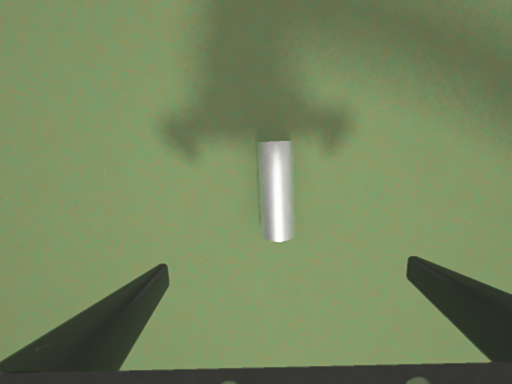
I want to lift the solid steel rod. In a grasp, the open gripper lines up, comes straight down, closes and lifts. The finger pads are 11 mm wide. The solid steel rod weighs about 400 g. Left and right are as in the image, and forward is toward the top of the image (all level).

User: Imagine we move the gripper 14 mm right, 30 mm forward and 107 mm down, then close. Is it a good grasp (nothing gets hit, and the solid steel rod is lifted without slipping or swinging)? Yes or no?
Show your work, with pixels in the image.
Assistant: Open fingertips: [229, 174] and [352, 170]
Their height above the table: 12 mm
Way in: clear.
The fingers overlap it by 16 mm from their tips.
Width at the pads: 29 mm
Once gripped, the pads press on it about 5° from head-on.
Weight: about 400 g
Center of mass: [276, 190], 14 mm horizontally from the middle of where it's gripped
The pads can hold that.
Answer: Yes
